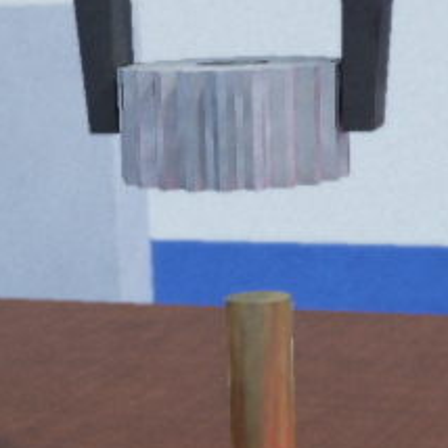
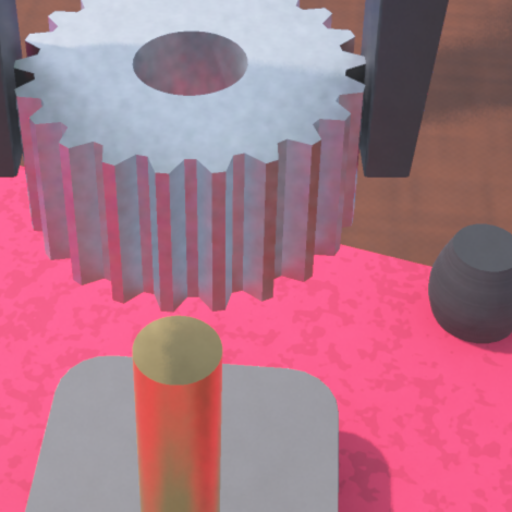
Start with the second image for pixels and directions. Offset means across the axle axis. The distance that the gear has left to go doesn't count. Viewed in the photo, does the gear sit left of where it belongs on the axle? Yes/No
No
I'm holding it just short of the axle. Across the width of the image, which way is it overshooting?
To the right.
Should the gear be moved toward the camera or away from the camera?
toward the camera
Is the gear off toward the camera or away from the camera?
away from the camera
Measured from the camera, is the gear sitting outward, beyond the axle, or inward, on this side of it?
Outward
